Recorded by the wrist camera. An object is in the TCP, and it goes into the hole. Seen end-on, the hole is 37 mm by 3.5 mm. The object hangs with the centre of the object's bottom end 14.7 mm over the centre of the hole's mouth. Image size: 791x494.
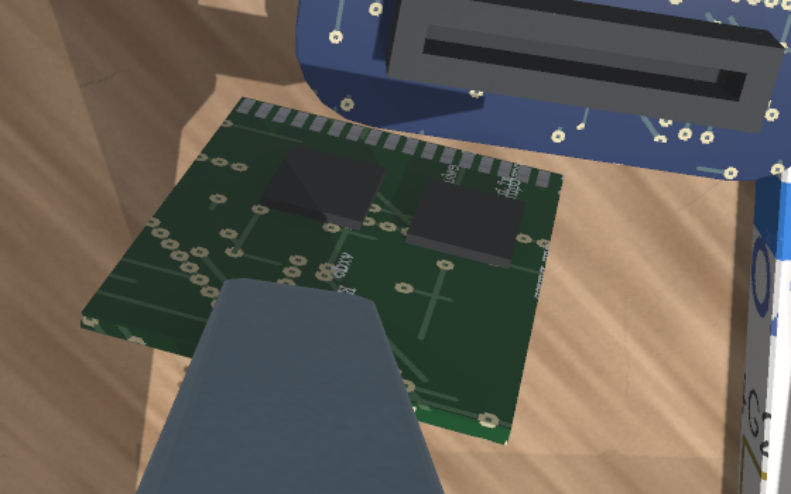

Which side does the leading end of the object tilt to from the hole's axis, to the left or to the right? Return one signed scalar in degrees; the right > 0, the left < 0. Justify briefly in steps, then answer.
Leading end at (399, 140)
20 mm back along its center line: (358, 229)
If it were straight, that would be at (408, 221)
The difference has a component of 50.8 px to the left
At about 10.69 px/mm, that's 50.8 / 10.69 = 4.8 mm
Its back end leans asin(4.8 / 20) = 14° that way, so its leading end points to the right
Answer: 14
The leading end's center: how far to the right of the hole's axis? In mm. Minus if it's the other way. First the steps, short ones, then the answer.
Leading end at (399, 140), hole at (584, 63)
Gap along the axis ≈ 14.7 mm
Pushed straight in, it lands at (393, 93)
Its miss has a component of 191.5 px to the left
Scale that way ≈ 8.82 px/mm
Offset = 191.5 / 8.82 = 21.7 mm
Answer: -21.7
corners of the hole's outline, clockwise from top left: (428, 24), (747, 73), (738, 101), (422, 53)
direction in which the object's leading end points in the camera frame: [0.26, -0.44, 0.86]
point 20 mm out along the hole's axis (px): (617, 127)
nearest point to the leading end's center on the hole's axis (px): (608, 109)
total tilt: 14°
